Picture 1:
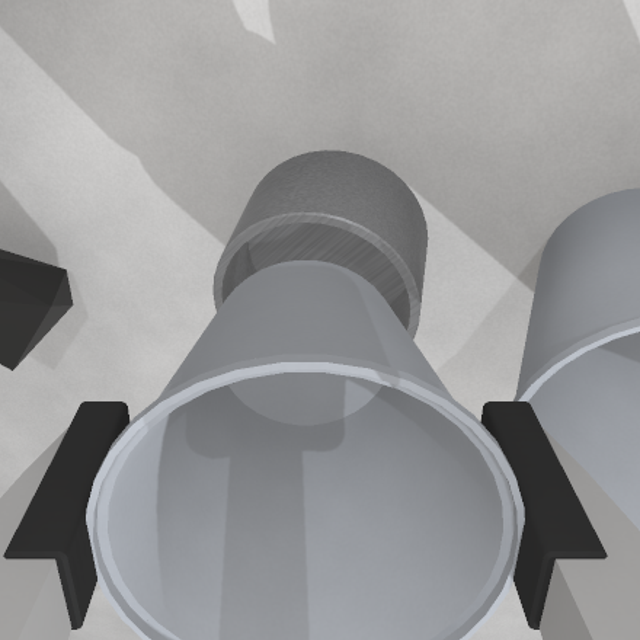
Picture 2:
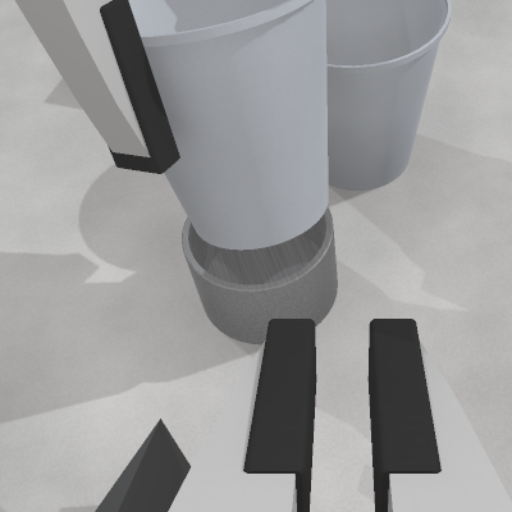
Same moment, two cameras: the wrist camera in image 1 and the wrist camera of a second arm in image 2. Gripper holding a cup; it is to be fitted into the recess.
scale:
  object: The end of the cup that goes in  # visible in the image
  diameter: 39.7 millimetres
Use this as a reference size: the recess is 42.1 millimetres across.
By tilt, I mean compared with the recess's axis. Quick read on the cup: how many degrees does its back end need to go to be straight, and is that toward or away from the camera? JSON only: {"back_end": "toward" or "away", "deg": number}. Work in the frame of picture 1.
{"back_end": "away", "deg": 14}
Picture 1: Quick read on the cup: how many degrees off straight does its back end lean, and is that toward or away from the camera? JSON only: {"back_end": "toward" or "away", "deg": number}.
{"back_end": "toward", "deg": 14}
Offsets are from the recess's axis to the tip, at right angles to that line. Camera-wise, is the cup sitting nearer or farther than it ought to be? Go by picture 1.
farther
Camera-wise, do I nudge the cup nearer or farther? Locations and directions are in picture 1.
nearer
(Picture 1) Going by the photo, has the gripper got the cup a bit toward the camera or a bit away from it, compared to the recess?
A bit away from the camera, 2.9 mm.
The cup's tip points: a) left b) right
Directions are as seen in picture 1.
a
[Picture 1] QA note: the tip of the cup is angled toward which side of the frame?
Left
